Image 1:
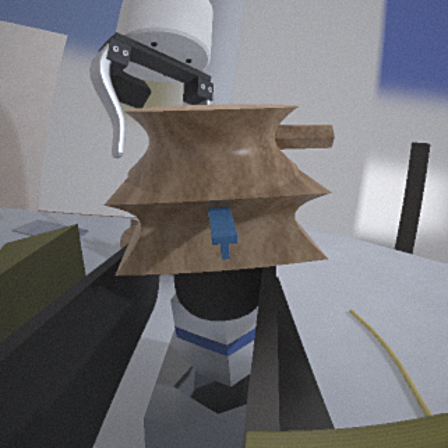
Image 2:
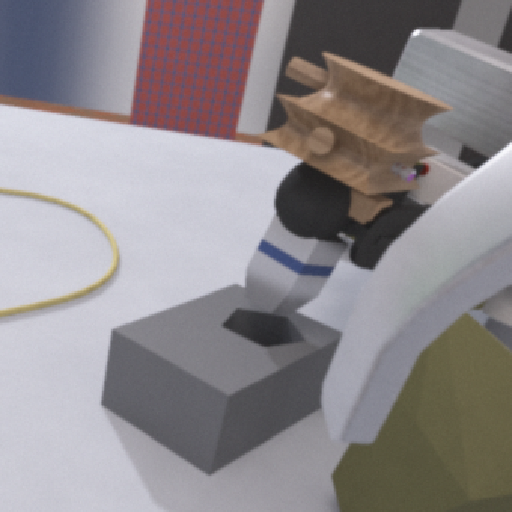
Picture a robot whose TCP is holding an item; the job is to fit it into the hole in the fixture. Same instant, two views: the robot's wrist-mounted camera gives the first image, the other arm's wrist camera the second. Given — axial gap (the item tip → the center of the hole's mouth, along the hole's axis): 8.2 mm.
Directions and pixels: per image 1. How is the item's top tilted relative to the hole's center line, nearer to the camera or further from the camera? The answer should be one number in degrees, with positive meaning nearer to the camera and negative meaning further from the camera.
11
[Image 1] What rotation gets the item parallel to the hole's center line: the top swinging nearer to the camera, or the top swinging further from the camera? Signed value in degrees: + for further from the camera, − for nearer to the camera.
11
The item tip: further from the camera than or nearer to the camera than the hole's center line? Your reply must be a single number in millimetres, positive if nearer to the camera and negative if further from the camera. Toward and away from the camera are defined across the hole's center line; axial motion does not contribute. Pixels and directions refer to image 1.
1.0
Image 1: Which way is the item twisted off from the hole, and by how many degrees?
Counterclockwise, 7°
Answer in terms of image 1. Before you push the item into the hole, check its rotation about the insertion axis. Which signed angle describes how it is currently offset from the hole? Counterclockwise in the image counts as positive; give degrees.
+7°
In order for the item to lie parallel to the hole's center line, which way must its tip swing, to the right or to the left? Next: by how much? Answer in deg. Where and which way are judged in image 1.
Left, 10 degrees
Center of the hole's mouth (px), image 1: (219, 384)
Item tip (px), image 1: (227, 366)
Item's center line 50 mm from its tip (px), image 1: (214, 208)
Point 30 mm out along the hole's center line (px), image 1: (230, 300)
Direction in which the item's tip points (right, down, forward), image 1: [0.00, 0.98, 0.20]
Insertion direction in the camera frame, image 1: [-0.15, 0.99, 0.00]
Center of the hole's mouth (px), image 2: (263, 327)
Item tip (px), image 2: (266, 302)
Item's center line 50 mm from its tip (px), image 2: (345, 159)
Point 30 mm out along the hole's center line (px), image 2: (285, 241)
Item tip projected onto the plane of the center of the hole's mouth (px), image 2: (260, 324)
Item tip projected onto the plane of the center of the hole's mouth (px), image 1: (224, 387)
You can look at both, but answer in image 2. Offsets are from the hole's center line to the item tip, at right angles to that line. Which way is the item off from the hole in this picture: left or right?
left
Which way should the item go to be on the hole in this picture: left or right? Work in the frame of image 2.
right
